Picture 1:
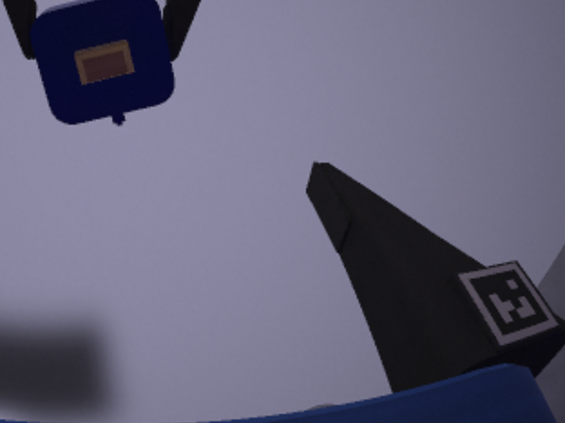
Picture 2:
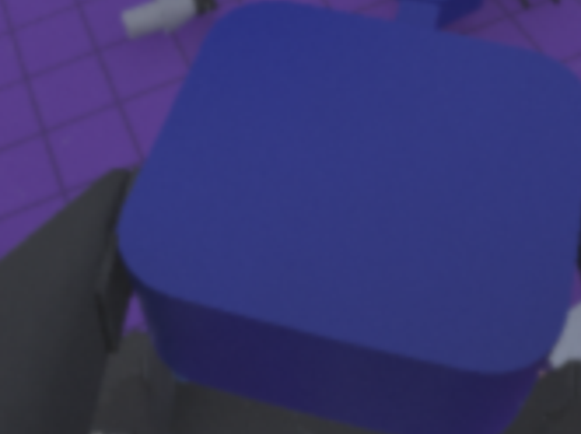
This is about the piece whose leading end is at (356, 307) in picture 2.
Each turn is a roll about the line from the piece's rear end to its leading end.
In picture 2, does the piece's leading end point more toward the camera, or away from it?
Away
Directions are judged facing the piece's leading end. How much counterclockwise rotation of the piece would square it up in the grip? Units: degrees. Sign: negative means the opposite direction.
-15
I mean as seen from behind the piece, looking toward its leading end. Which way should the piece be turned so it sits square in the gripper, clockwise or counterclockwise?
Counterclockwise
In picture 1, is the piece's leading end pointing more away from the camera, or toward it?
Toward
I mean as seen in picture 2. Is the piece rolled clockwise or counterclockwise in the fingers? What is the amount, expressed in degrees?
15 degrees clockwise
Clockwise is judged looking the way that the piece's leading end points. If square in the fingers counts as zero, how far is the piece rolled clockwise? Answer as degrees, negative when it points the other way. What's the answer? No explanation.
15
